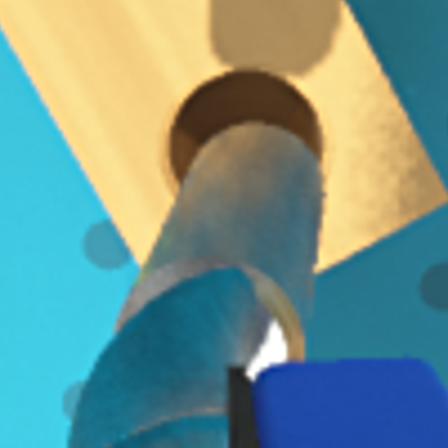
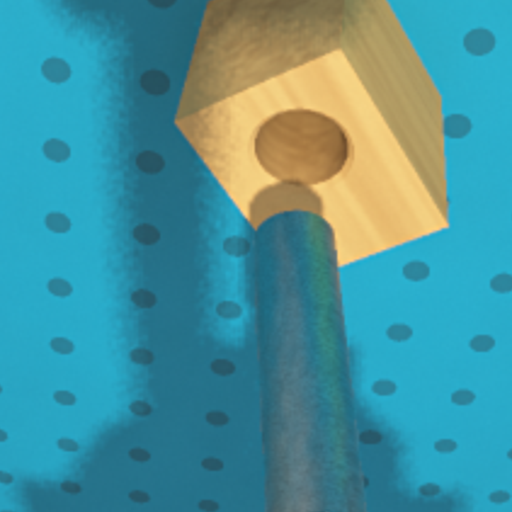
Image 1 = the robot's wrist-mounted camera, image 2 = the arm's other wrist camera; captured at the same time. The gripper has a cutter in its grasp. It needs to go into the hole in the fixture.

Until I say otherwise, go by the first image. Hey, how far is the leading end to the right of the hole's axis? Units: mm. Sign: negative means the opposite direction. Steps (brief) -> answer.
Leading end at (256, 189), hole at (246, 148)
Gap along the axis ≈ 18.6 mm
Pushed straight in, it lands at (245, 138)
Its miss has a component of 1.5 px to the left
Scale that way ≈ 10.51 px/mm
Offset = 1.5 / 10.51 = 0.1 mm
Final answer: -0.1
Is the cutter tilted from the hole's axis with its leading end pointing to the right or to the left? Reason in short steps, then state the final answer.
Leading end at (256, 189)
50 mm back along its center line: (209, 346)
If it were straight, that would be at (303, 395)
The difference has a component of 94.5 px to the left
At about 15.95 px/mm, that's 94.5 / 15.95 = 5.9 mm
Its tail end leans asin(5.9 / 50) = 7° that way, so its leading end points to the right
Final answer: right
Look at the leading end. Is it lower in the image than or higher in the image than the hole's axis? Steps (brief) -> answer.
Leading end at (256, 189), hole at (246, 148)
Gap along the axis ≈ 18.6 mm
Pushed straight in, it lands at (245, 138)
Its miss has a component of 9.7 px toward the top of the picture
Scale that way ≈ 10.22 px/mm
Offset = 9.7 / 10.22 = 0.9 mm
Final answer: higher
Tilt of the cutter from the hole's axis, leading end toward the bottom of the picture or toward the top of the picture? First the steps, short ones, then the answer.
Leading end at (256, 189)
50 mm back along its center line: (209, 346)
If it were straight, that would be at (303, 395)
The difference has a component of 47.7 px toward the top of the picture
At about 14.96 px/mm, that's 47.7 / 14.96 = 3.2 mm
Its tail end leans asin(3.2 / 50) = 4° that way, so its leading end points toward the bottom of the picture
Final answer: down
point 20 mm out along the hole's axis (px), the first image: (259, 204)
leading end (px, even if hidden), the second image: (293, 234)
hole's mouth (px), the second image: (300, 152)
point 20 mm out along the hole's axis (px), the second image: (291, 235)
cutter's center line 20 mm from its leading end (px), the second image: (301, 340)
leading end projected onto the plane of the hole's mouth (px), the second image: (301, 157)
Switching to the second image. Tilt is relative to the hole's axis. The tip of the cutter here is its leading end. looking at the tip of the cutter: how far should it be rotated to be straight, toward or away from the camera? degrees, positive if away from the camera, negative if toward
+3°
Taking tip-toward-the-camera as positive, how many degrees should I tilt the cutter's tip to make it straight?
-3 degrees
